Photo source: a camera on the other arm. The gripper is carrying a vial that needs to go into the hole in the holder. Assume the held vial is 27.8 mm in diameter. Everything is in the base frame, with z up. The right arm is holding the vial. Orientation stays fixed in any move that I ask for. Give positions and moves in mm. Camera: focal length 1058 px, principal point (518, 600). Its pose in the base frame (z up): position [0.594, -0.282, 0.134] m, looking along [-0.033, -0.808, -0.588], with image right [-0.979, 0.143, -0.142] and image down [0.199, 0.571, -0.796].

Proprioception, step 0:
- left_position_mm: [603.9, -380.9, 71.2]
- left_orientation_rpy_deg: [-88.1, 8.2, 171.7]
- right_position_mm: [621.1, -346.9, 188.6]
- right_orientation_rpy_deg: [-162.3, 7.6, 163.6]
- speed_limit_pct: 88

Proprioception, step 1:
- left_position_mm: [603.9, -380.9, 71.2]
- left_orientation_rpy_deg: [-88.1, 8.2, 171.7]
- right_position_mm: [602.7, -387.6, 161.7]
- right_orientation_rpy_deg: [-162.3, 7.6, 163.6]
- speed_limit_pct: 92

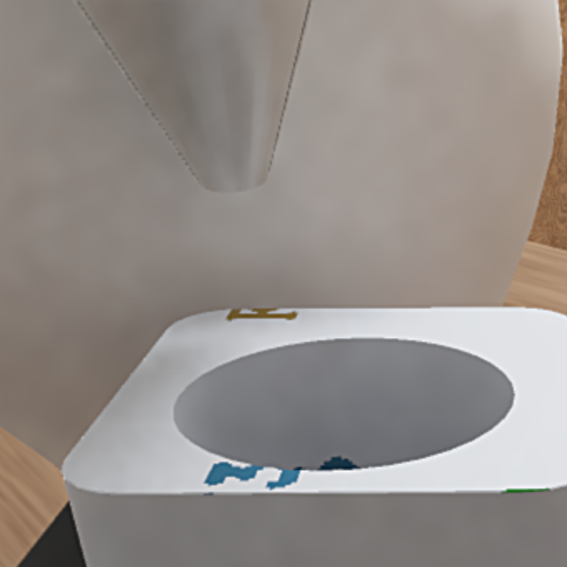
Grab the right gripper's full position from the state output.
[602.7, -387.6, 161.7]
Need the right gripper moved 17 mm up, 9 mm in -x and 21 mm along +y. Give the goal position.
[593.7, -366.6, 178.7]
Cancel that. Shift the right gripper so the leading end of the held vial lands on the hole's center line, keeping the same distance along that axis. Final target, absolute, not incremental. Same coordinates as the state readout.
[593.1, -367.0, 160.9]
